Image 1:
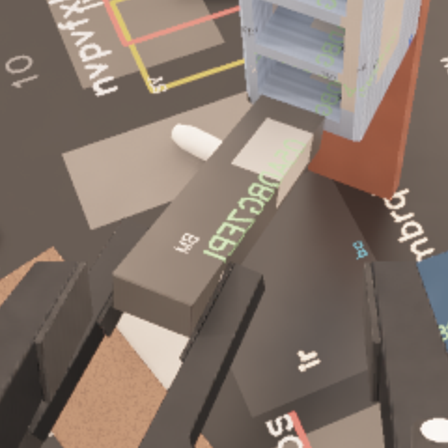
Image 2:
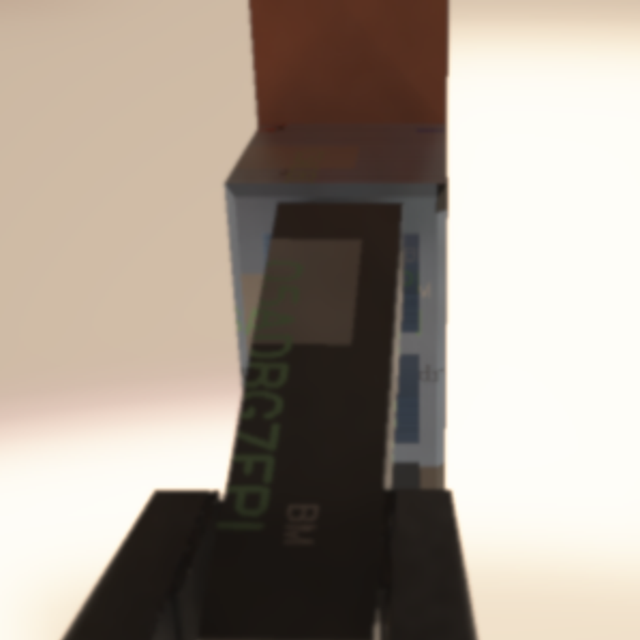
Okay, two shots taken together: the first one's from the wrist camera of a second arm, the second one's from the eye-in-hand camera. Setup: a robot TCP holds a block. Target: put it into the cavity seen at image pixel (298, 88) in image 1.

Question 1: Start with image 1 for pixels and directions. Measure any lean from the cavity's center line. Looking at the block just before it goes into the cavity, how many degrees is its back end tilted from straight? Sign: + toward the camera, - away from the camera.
+19°
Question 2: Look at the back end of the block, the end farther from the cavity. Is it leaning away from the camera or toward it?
Toward it
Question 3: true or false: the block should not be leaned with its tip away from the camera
true
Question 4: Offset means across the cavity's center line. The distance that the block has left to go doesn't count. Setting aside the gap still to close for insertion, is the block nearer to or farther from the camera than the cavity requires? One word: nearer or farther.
farther
